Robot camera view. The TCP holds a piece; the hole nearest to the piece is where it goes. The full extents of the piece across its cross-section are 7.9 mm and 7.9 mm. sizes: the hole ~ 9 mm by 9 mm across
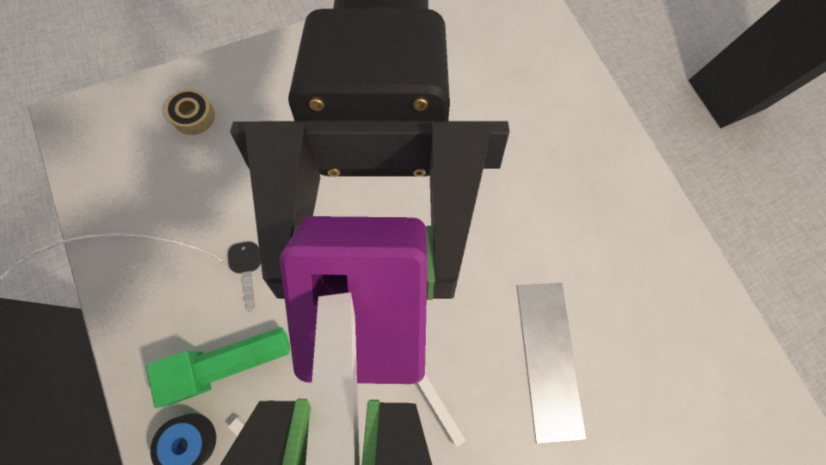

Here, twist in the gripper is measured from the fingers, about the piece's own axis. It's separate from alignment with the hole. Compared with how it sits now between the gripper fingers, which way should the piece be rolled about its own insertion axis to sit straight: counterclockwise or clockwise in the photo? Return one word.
clockwise
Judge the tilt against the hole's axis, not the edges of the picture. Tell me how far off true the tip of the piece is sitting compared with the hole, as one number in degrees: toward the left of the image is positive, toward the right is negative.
11°
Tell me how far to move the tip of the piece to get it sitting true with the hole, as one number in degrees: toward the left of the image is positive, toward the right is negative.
-11°
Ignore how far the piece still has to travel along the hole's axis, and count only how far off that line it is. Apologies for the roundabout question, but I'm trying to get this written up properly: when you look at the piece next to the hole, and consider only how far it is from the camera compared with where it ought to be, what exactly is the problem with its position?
It's too far from the camera
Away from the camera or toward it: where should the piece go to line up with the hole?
Toward it
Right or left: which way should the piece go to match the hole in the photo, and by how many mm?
Left, 3.0 mm
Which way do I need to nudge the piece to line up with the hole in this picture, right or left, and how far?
Left, 3.0 mm
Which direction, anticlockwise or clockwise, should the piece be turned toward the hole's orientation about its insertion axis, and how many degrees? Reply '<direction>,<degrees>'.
clockwise,4
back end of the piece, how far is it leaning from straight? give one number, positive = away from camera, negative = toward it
+5°
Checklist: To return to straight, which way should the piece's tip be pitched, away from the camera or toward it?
The tip should be pitched 5° away from the camera.
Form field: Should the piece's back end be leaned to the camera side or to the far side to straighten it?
The back end should be leaned 5° to the camera side.
